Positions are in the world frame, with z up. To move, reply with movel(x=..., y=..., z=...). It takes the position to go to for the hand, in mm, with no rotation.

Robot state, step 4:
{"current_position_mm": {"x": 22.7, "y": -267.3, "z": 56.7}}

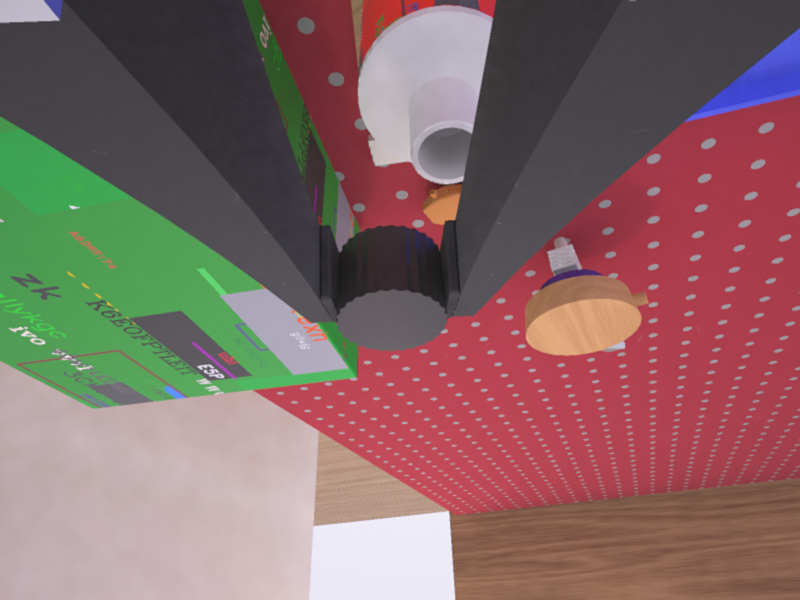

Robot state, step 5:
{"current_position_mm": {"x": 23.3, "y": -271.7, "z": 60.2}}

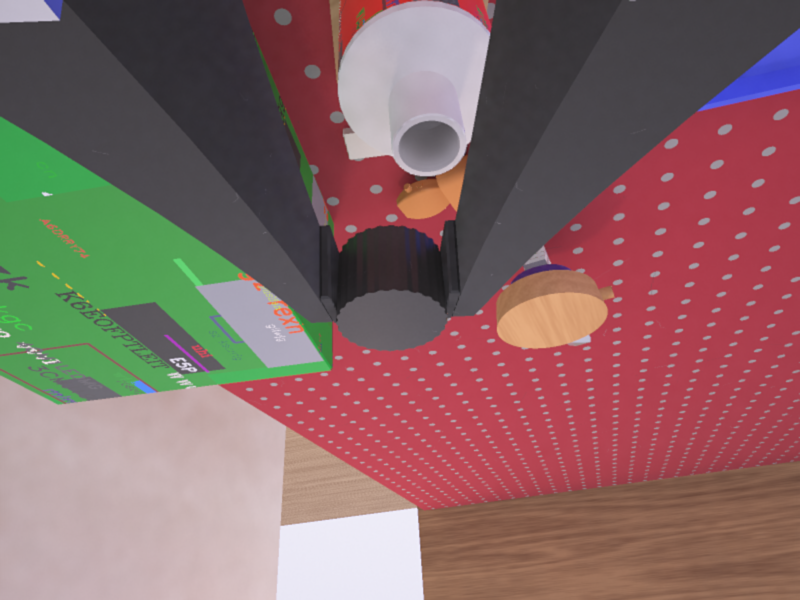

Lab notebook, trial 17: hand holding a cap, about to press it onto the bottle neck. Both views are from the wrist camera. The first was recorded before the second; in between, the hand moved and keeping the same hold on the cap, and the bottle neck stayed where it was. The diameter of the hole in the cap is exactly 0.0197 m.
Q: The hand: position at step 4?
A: {"x": 22.7, "y": -267.3, "z": 56.7}
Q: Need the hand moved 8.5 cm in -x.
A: movel(x=-61.7, y=-271.7, z=60.2)
